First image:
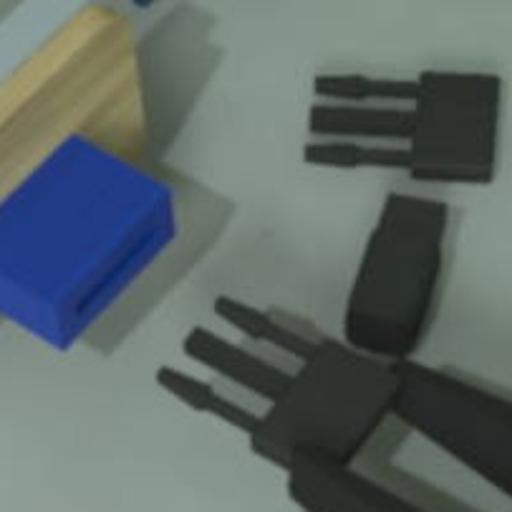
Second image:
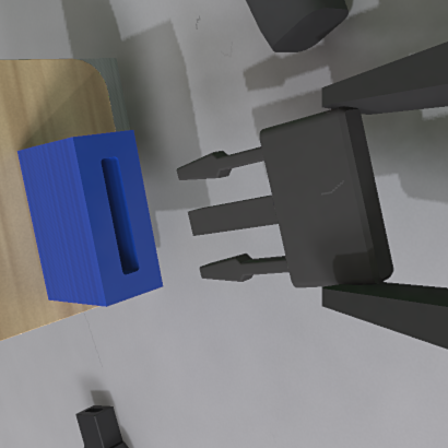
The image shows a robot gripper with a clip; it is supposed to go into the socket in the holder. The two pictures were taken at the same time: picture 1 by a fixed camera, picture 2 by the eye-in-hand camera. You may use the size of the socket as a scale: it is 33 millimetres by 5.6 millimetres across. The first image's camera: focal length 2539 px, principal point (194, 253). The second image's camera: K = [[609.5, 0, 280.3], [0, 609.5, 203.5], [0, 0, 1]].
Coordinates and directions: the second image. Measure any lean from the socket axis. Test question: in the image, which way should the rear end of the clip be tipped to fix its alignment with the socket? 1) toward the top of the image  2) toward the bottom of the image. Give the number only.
2

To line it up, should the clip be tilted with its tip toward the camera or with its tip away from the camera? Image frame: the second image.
Tilt it 2° with its tip away from the camera.

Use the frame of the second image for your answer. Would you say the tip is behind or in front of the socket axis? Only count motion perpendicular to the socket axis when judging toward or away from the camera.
behind

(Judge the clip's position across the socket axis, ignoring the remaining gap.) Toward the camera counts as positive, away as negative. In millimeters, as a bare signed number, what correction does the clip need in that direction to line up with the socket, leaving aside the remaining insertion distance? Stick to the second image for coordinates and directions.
5.3

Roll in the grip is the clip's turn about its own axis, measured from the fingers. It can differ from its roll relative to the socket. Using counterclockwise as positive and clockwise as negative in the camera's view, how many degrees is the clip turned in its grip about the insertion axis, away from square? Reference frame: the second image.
+11°

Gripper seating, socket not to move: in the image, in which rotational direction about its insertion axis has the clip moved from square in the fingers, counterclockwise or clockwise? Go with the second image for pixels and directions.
Counterclockwise
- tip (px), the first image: (189, 338)
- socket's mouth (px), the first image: (117, 270)
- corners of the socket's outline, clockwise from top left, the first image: (156, 222), (158, 235), (77, 318), (75, 305)
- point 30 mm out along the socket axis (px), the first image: (208, 324)
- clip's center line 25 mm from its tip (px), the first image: (271, 383)
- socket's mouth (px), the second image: (120, 215)
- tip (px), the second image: (195, 222)
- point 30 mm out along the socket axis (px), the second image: (188, 211)
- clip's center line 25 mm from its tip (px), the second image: (267, 210)
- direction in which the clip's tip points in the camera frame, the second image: [-0.75, 0.13, 0.65]
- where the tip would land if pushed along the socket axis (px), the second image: (137, 225)
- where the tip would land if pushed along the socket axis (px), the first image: (110, 290)
